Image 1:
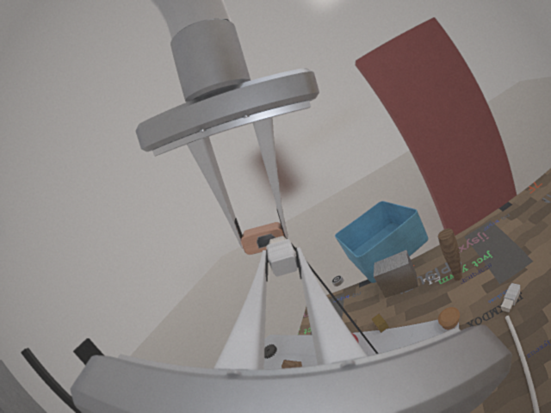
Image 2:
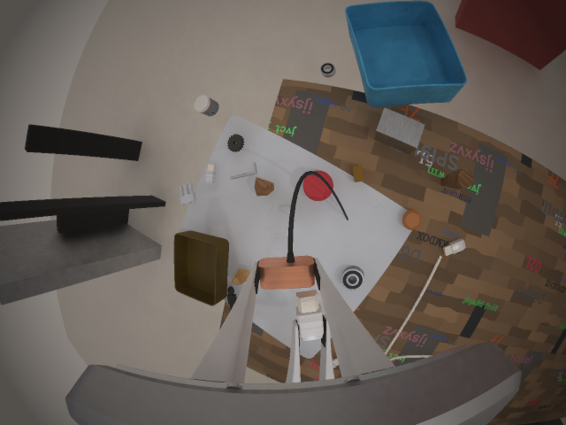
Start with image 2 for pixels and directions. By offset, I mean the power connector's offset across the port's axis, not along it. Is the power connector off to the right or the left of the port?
It's off to the right.
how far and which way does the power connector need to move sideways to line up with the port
10.3 mm left
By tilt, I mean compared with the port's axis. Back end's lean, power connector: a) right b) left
a
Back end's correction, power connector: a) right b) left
b
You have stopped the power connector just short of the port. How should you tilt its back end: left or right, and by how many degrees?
Left, 5°
